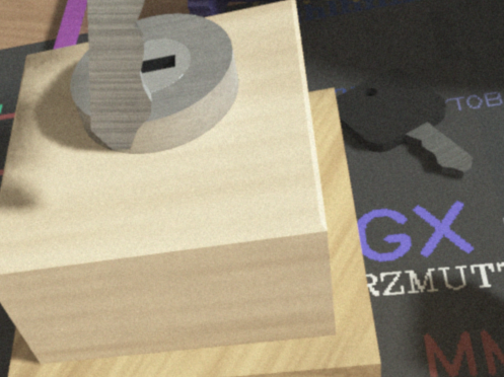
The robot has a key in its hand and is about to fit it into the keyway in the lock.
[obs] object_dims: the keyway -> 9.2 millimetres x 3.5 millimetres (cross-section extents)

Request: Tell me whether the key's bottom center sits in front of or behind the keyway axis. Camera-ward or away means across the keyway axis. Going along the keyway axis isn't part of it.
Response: in front

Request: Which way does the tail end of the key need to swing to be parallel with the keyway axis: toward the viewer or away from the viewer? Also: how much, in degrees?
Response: 12.1 degrees toward

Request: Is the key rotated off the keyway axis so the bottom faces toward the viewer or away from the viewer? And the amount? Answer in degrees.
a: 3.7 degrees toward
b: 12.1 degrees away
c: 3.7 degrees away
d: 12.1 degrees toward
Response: d

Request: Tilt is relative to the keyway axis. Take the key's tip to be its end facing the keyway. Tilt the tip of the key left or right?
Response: Right

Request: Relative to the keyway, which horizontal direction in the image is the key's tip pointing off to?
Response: Left

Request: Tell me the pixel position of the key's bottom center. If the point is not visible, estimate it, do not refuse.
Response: x=121, y=145

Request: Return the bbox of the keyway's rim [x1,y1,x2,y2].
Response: [123, 54, 175, 77]

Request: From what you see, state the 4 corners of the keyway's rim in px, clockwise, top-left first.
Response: x=124, y=64, x=175, y=54, x=175, y=67, x=123, y=77

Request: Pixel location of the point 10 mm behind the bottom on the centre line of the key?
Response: x=121, y=77

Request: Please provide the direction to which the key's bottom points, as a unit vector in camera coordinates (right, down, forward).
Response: [0.02, 0.78, 0.63]

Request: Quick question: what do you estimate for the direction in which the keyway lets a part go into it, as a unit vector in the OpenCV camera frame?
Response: [0.28, 0.58, 0.77]

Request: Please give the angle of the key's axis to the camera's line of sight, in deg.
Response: 62.7

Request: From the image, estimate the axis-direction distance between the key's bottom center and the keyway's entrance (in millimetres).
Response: 8.7

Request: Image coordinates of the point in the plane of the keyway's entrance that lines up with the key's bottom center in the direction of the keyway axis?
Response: x=136, y=186

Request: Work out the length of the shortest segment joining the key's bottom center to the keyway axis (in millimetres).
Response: 28.7
